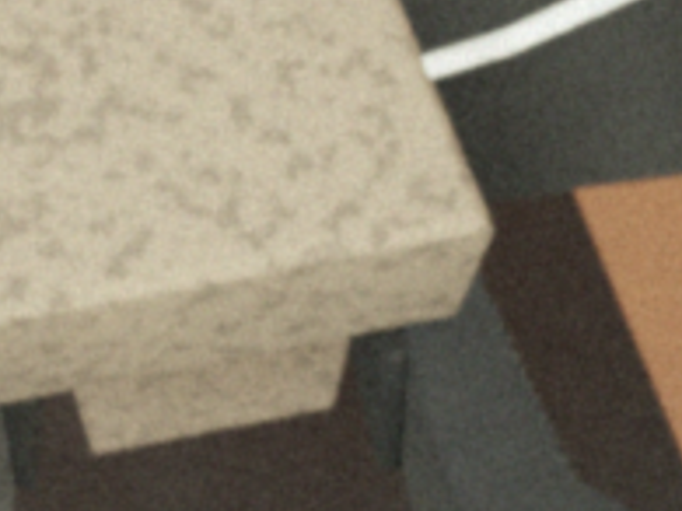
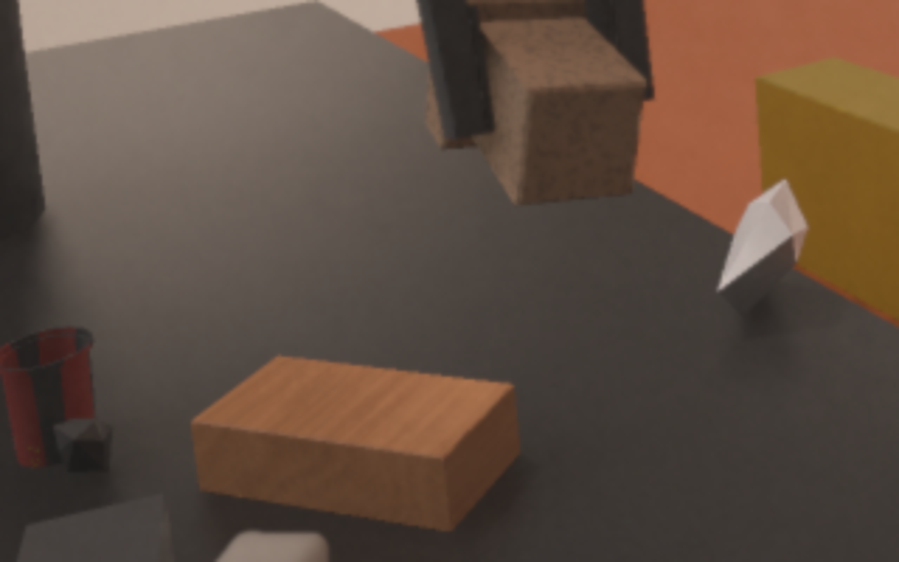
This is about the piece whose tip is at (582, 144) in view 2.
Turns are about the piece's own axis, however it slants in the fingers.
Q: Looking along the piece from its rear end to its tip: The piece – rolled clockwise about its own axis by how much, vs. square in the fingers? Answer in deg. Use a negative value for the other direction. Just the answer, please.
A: -7.6
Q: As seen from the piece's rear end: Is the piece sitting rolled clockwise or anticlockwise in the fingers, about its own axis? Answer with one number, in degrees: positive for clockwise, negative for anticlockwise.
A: -7.6
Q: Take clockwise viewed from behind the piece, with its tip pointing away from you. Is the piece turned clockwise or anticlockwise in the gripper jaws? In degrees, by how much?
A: Anticlockwise, 7.6 degrees
